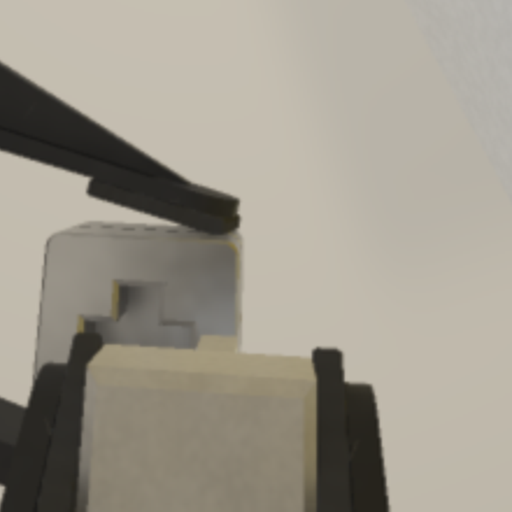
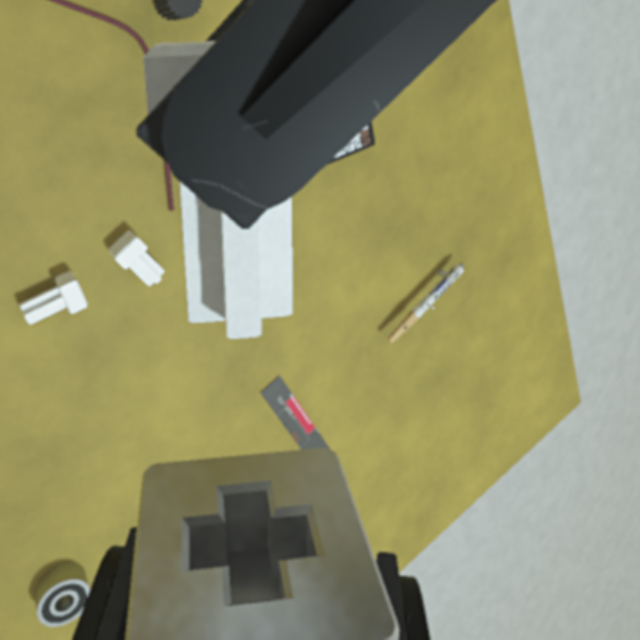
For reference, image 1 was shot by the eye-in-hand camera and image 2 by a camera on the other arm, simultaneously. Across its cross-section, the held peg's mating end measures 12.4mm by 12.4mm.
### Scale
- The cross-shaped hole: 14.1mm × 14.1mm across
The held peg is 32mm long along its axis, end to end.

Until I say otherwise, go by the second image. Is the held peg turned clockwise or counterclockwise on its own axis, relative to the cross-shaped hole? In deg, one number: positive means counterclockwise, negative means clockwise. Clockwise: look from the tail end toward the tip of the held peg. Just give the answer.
0

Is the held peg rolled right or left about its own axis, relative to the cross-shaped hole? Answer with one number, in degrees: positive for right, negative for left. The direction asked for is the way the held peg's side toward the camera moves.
0

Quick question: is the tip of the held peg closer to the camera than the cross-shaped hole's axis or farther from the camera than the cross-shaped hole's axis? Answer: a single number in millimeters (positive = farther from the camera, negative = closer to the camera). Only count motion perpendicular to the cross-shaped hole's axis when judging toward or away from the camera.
11.7
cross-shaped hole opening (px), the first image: x=135, y=349
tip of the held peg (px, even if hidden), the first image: x=217, y=403
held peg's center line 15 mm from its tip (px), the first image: x=209, y=445
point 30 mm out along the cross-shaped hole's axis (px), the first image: x=93, y=410
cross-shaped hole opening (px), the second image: x=250, y=535
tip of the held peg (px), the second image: x=239, y=313
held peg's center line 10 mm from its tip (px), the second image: x=237, y=237
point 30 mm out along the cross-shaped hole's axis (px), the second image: x=242, y=294
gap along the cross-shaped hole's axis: 21.6 mm
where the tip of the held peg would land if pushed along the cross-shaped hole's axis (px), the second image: x=245, y=460
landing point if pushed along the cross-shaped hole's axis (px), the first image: x=226, y=359
